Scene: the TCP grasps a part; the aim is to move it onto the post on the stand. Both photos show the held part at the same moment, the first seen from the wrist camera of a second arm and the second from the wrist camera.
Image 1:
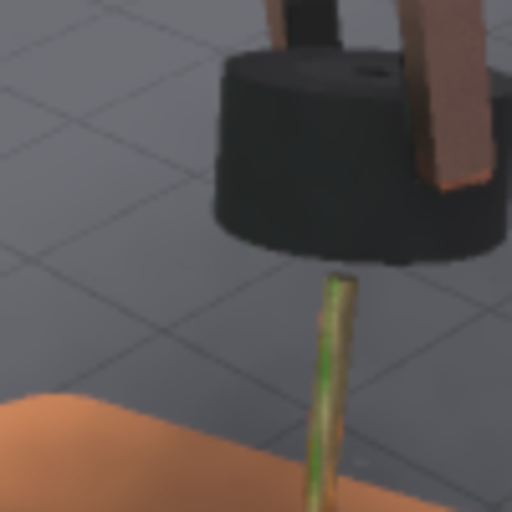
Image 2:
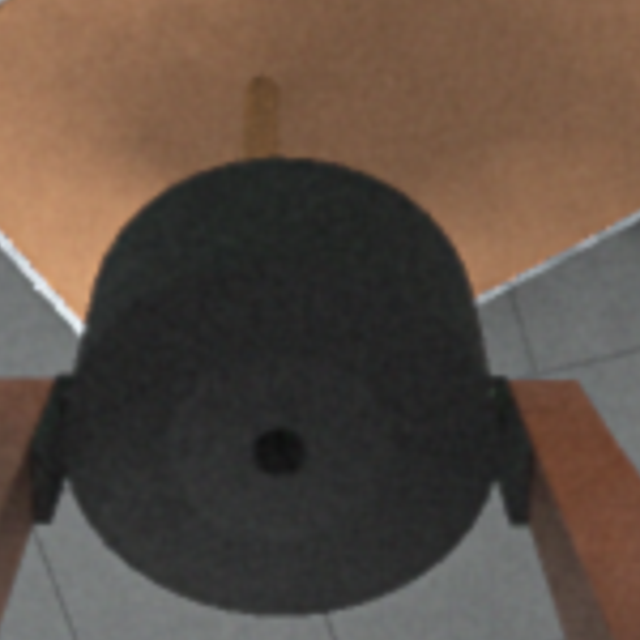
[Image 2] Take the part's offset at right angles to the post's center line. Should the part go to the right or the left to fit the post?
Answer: It should go to the left.

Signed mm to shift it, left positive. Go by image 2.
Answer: 2.4 mm

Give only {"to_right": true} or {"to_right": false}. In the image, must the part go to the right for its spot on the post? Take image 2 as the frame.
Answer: {"to_right": false}

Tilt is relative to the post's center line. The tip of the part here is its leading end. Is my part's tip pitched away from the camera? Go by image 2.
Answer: Yes.

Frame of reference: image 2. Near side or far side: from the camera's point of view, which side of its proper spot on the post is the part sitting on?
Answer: Far side

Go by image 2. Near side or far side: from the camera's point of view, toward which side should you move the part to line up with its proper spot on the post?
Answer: Near side
